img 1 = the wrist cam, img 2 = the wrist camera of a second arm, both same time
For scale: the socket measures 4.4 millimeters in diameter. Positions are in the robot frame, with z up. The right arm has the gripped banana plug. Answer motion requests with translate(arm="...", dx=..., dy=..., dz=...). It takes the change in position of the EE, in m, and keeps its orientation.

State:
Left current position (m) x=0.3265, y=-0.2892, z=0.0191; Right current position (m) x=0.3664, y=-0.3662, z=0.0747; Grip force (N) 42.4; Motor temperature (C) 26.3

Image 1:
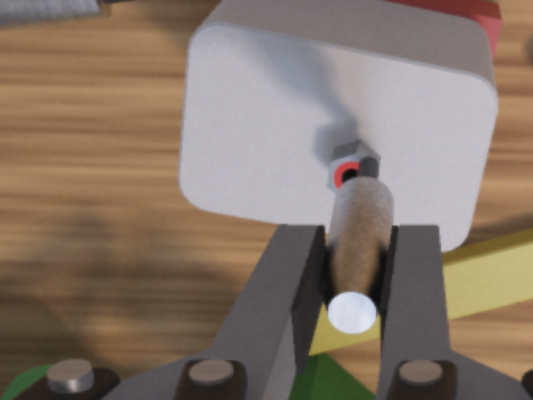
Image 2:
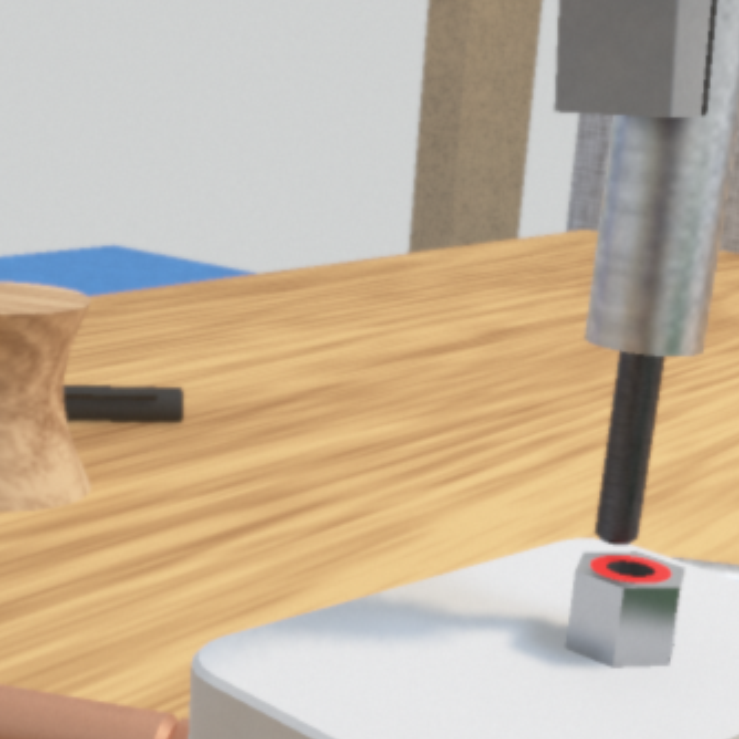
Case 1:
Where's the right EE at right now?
x=0.3664, y=-0.3662, z=0.0747
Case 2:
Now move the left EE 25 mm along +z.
translate(arm="left", dx=0.0000, dy=0.0000, dz=0.0250)
